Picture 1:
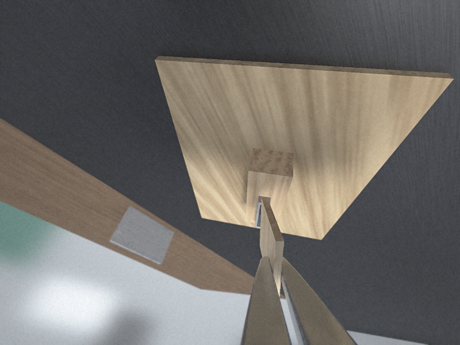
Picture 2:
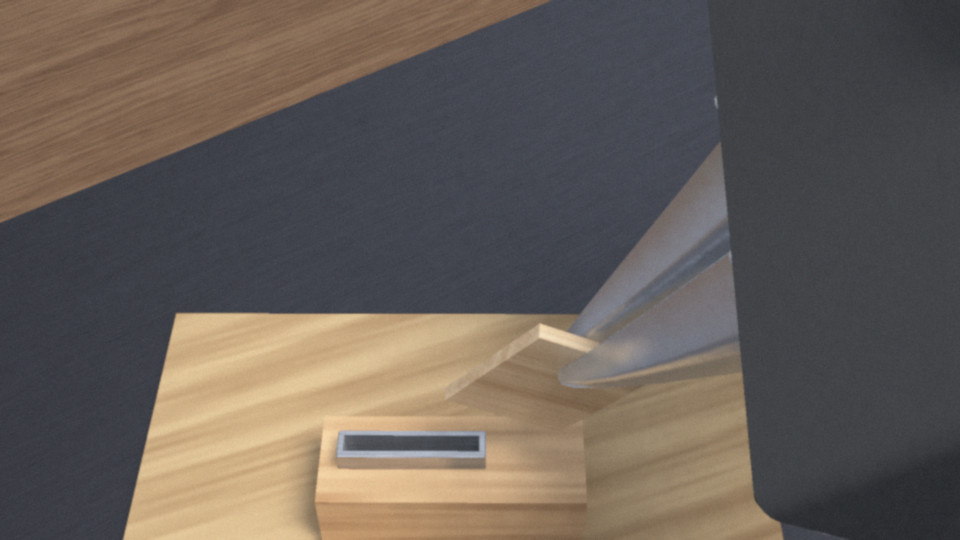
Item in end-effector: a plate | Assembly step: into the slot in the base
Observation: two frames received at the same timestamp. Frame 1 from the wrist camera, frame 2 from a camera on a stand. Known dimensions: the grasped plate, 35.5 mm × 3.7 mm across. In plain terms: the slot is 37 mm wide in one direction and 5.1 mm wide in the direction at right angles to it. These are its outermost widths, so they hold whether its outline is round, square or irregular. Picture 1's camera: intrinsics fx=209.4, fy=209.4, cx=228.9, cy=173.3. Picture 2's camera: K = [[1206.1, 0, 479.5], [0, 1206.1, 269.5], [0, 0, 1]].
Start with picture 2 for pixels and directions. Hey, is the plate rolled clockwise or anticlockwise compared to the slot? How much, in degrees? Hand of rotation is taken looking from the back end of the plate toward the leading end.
3° anticlockwise
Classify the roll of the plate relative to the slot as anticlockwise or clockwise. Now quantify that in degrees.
3° anticlockwise
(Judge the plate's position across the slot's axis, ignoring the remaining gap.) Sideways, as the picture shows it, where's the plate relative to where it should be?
Too far right
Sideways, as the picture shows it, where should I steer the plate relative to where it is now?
Further left
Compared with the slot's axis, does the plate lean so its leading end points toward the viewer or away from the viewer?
Away
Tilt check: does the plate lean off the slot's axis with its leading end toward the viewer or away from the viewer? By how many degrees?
15° away
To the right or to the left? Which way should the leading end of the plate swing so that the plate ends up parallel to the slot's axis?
Right
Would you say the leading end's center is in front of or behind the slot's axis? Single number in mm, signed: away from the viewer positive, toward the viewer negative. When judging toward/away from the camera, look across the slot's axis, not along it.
-2
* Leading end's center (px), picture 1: (263, 222)
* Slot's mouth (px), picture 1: (261, 216)
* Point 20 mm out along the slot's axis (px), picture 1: (258, 241)
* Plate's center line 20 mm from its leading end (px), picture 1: (268, 241)
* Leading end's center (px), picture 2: (503, 410)
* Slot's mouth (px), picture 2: (411, 443)
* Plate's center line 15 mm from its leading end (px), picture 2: (536, 390)
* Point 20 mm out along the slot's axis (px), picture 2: (407, 399)
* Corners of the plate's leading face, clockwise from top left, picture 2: (445, 387), (559, 419), (559, 431), (444, 400)
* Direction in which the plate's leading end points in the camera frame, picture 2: [-0.53, 0.41, 0.74]
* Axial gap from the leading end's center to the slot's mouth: 17 mm
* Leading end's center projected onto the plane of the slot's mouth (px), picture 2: (503, 446)
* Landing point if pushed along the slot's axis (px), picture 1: (266, 200)
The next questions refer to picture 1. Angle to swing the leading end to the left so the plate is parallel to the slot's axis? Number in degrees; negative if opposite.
-12
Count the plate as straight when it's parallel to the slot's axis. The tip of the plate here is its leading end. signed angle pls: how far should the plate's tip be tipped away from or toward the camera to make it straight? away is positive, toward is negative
-33°
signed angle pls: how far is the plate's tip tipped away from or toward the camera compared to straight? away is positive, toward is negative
+33°
